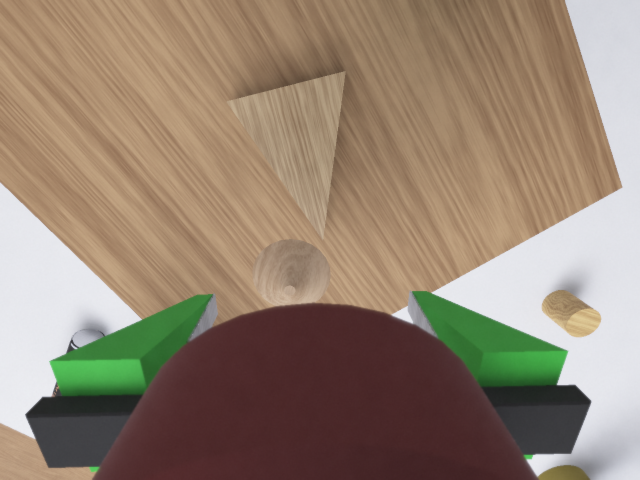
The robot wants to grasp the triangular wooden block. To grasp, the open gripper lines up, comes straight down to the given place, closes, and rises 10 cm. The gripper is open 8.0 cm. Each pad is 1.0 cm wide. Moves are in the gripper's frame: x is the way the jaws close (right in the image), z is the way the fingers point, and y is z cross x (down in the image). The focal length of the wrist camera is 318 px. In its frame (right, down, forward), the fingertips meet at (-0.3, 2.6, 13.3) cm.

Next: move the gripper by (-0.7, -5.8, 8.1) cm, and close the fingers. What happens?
It's held firmly, and lifts cleanly.
